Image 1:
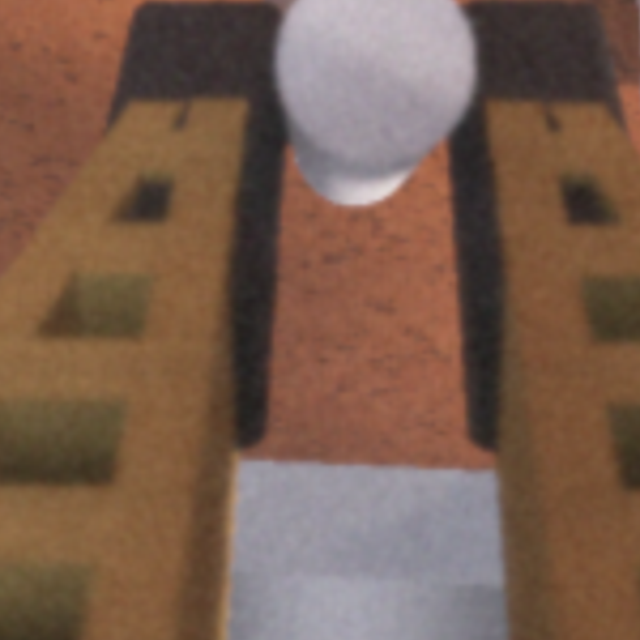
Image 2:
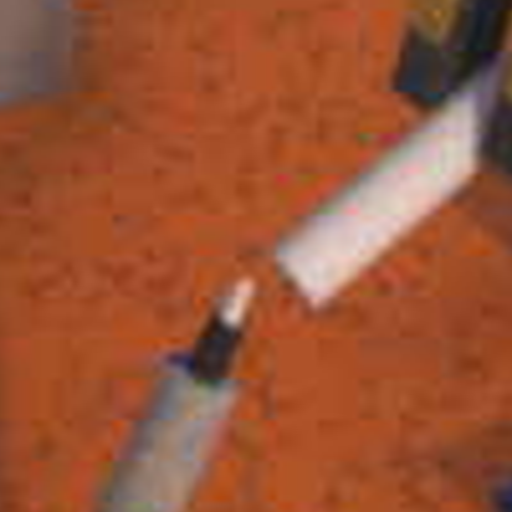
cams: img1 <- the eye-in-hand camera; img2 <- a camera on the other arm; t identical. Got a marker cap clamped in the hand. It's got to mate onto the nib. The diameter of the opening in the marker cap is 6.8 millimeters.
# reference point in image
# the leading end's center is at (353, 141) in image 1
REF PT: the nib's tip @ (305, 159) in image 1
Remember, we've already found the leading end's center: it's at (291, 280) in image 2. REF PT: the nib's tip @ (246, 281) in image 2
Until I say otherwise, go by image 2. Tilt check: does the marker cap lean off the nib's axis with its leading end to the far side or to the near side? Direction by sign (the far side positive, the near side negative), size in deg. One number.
-25
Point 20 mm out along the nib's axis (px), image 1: (295, 296)
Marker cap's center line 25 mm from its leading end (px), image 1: (360, 114)
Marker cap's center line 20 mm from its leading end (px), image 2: (395, 192)
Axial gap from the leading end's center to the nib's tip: 3.3 mm
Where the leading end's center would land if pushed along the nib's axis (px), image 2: (282, 299)
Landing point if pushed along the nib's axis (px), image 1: (353, 121)
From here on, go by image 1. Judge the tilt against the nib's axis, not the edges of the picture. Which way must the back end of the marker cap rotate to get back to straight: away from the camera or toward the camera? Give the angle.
Away from the camera, 34°
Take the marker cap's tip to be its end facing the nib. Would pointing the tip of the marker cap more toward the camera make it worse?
No
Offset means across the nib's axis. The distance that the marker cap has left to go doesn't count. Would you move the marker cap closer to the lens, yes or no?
No
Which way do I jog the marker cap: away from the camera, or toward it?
away
